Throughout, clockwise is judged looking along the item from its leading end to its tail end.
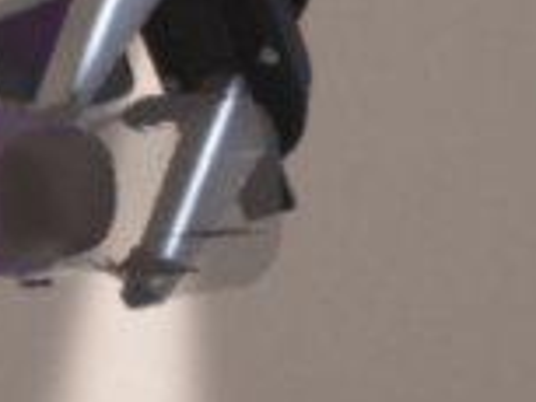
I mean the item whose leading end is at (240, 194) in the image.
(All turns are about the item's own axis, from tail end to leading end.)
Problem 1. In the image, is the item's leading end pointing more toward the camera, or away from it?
Toward
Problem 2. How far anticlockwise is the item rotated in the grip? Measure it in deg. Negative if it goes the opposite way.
-28
